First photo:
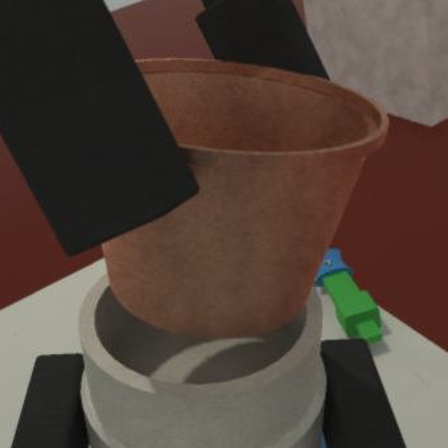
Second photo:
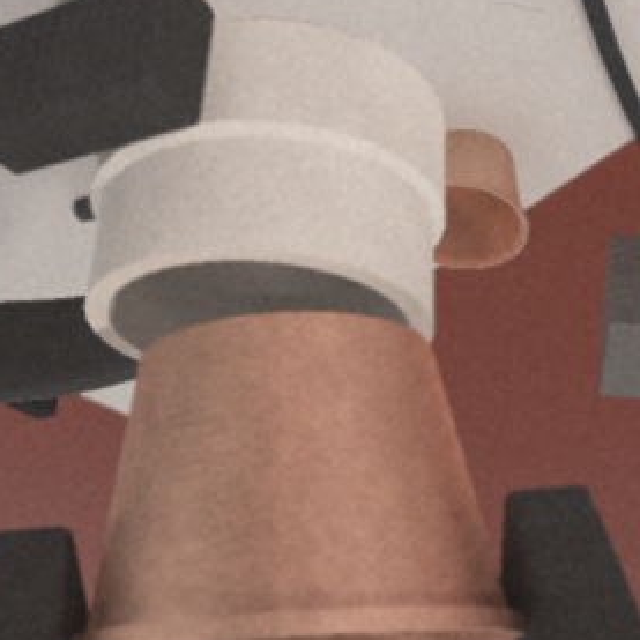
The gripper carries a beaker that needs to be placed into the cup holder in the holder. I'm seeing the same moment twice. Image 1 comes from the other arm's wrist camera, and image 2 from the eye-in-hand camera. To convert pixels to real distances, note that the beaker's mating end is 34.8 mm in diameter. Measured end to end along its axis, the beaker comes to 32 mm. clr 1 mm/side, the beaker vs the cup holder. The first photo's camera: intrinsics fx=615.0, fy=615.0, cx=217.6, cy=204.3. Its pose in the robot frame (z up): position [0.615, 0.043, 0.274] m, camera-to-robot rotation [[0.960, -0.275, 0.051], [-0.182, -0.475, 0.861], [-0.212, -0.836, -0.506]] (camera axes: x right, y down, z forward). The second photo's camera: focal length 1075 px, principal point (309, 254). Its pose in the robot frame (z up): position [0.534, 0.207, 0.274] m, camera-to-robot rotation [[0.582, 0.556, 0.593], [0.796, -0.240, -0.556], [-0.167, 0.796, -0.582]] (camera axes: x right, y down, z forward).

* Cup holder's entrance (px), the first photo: (200, 306)
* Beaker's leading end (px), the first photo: (209, 276)
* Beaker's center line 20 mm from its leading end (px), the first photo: (219, 171)
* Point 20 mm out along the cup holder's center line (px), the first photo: (196, 206)
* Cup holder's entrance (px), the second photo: (259, 328)
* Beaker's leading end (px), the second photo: (286, 361)
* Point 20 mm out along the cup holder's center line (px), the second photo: (246, 490)
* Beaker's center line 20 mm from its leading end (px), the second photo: (293, 531)
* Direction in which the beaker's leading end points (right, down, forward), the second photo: [-0.05, -0.92, 0.39]
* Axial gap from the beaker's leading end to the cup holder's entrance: 4 mm
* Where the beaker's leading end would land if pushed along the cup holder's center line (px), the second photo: (288, 329)
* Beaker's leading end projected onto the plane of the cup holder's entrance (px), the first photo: (210, 295)
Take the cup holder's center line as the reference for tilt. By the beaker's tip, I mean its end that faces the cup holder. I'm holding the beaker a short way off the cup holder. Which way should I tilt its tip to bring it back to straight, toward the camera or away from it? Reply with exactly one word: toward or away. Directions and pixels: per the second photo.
away
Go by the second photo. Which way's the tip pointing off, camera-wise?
Toward the camera.
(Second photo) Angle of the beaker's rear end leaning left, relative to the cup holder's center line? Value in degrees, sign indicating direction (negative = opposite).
-6
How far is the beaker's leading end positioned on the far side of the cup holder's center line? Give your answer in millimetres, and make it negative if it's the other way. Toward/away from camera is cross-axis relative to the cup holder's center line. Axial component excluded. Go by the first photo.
3
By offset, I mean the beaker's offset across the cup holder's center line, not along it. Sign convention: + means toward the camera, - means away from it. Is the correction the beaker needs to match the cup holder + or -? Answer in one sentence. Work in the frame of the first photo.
The correction is +.
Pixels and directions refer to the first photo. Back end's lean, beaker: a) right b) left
a
